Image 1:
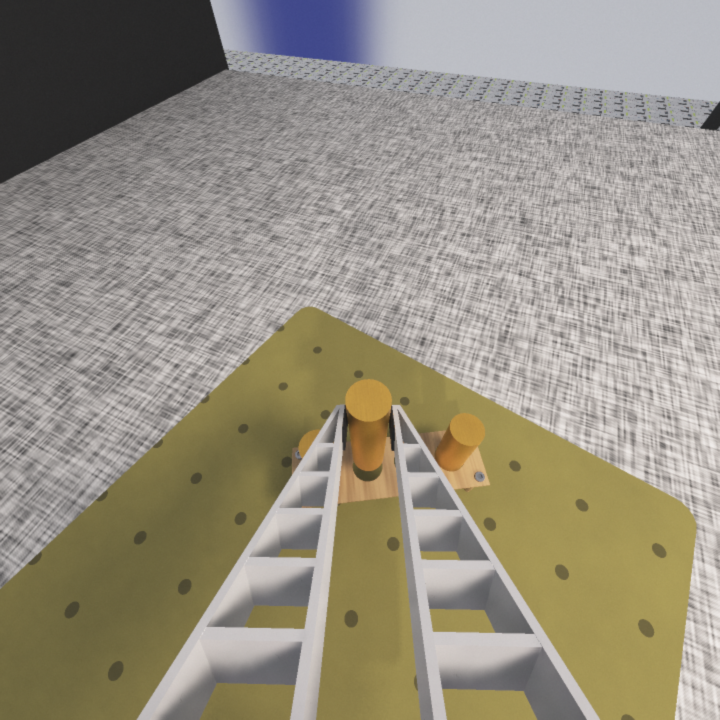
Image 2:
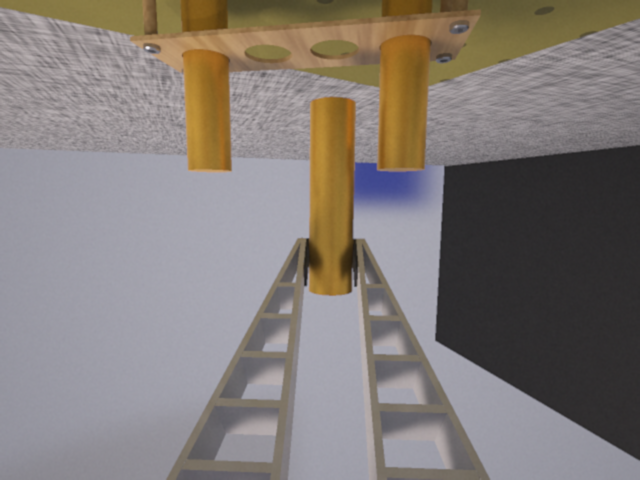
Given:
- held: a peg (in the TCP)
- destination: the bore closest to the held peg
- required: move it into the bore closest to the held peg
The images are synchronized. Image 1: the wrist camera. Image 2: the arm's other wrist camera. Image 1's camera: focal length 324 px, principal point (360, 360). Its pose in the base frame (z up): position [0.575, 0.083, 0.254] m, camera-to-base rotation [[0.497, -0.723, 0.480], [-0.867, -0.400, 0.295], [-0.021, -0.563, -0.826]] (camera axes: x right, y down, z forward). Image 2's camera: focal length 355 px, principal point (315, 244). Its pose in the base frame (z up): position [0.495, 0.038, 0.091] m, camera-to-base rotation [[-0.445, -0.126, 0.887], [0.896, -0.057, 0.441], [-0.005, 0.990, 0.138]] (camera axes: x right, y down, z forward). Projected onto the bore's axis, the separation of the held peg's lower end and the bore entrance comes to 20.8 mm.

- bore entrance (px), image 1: (367, 466)
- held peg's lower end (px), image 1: (368, 455)
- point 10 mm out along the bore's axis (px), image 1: (367, 461)
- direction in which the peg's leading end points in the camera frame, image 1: [0.02, 0.54, 0.84]
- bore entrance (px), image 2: (334, 50)
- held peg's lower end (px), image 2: (333, 103)
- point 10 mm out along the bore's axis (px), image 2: (334, 76)
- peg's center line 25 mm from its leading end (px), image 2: (332, 164)
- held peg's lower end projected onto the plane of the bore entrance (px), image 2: (333, 51)
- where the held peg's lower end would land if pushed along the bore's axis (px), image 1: (368, 465)
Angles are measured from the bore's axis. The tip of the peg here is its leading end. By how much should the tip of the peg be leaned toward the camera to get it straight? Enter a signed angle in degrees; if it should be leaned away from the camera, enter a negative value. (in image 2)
2°
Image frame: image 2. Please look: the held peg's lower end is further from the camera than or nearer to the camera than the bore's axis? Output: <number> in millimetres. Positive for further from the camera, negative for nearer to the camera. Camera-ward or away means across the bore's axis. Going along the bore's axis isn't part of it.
1
